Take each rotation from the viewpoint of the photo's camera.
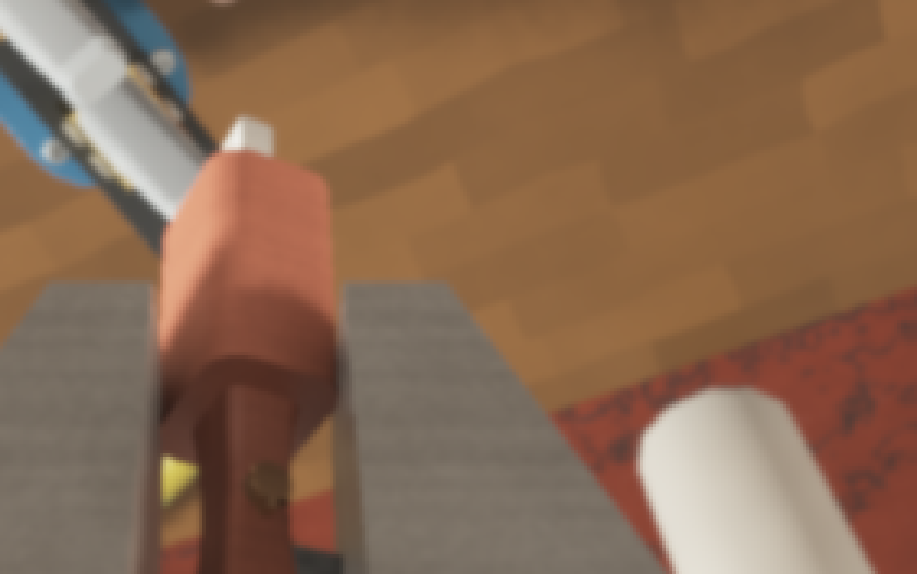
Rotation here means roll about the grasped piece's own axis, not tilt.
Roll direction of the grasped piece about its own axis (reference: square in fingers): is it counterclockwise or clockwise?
Clockwise
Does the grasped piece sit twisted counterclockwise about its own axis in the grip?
No
